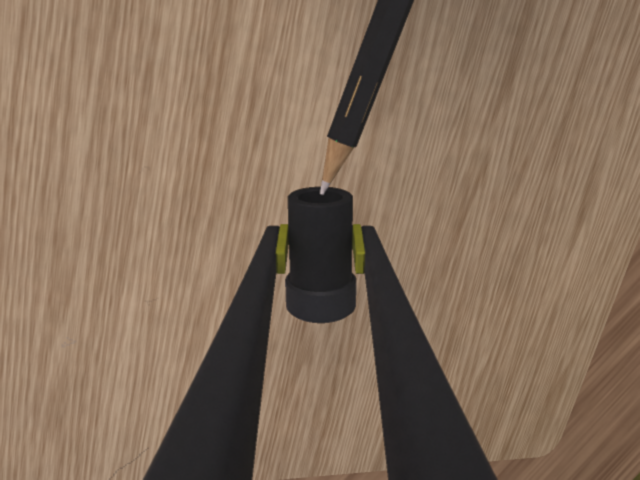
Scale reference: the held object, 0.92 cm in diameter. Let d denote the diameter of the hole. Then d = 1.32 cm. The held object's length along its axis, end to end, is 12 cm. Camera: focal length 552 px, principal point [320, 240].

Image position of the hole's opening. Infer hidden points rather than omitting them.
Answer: [320, 195]
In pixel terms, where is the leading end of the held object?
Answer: [321, 194]
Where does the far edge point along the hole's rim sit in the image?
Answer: [320, 189]
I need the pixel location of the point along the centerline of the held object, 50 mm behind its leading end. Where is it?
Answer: [387, 21]
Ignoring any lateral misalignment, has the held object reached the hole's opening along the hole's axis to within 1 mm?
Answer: yes
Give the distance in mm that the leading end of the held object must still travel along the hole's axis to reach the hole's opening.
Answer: 0.8 mm
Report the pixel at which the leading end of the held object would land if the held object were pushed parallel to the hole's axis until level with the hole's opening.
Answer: [321, 196]
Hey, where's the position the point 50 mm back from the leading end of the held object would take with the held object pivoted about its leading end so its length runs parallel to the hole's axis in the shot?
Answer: [320, 8]
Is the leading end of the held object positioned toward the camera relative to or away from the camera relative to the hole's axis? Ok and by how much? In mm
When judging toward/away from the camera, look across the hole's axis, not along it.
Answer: toward, 1.2 mm
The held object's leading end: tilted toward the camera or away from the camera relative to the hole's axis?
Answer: toward
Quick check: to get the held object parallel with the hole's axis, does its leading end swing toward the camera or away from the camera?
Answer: away
